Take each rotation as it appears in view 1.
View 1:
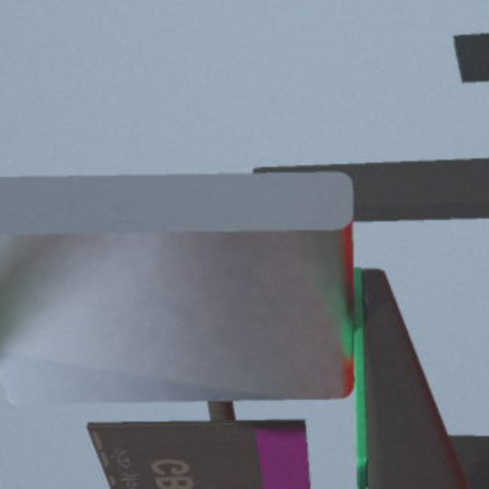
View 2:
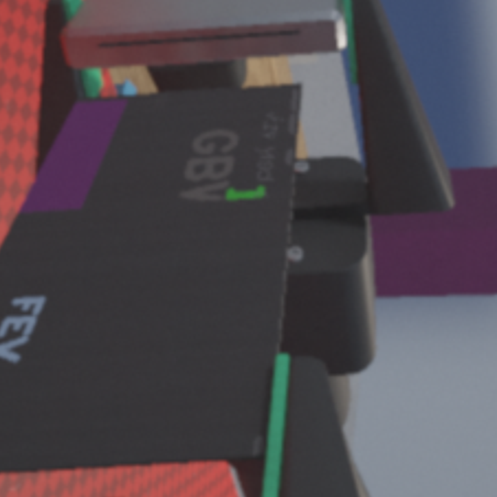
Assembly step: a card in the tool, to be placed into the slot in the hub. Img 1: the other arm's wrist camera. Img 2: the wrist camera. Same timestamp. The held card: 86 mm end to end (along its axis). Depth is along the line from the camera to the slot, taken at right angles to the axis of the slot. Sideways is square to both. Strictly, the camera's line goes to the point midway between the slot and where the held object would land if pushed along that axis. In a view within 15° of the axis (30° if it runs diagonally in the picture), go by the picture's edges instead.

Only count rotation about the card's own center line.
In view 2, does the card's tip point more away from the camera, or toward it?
Away
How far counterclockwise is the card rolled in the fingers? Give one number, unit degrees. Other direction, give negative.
-5
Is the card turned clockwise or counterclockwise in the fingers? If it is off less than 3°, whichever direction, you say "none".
Clockwise
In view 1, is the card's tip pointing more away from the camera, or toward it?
Toward
